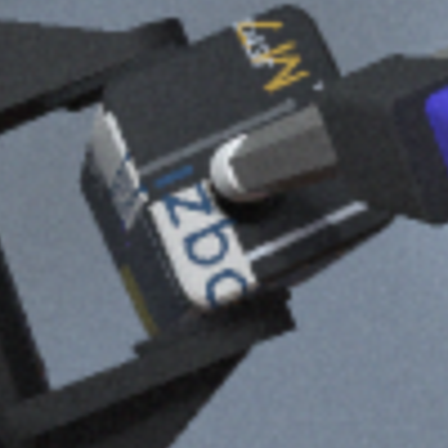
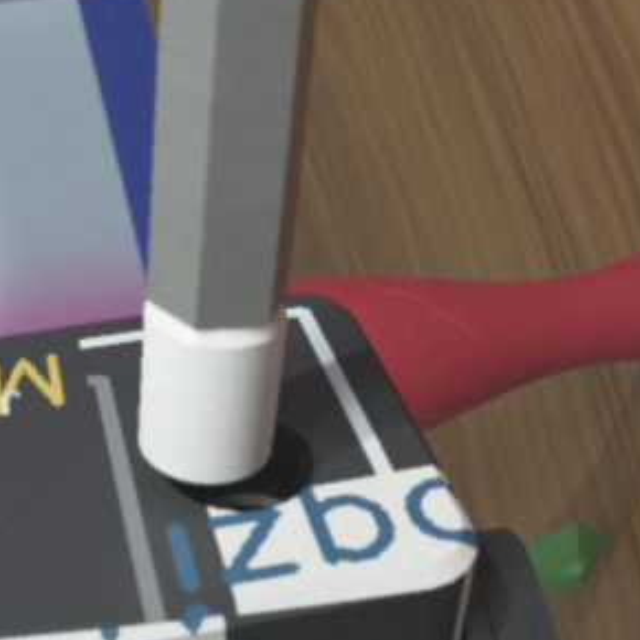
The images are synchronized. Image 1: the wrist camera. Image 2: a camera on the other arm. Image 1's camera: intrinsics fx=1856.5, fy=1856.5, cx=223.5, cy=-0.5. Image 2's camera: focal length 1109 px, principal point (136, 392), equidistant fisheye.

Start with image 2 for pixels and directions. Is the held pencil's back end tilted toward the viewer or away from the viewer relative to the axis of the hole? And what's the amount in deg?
4° away

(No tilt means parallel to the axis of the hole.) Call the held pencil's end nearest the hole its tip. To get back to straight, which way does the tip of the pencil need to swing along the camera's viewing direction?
Away from the camera

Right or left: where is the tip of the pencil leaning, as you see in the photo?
left

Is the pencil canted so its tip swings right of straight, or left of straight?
Left
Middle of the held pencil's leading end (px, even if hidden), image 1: (240, 170)
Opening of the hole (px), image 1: (246, 189)
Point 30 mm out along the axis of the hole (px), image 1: (274, 155)
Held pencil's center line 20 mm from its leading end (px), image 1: (269, 160)
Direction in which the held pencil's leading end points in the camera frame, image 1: [-0.20, 0.16, 0.97]
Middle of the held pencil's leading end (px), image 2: (204, 452)
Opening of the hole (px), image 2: (243, 454)
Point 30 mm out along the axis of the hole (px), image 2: (232, 79)
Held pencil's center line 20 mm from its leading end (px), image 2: (225, 209)
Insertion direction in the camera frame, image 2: [0.07, 0.79, 0.60]
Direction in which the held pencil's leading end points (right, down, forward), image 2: [-0.04, 0.83, 0.56]
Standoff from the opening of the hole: 1 mm
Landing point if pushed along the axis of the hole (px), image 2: (204, 458)
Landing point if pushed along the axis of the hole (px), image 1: (240, 171)

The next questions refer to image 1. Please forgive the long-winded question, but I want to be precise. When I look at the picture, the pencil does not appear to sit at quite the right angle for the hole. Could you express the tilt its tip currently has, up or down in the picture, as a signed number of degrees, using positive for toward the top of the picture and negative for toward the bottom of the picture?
+5°

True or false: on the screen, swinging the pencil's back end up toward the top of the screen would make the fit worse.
False
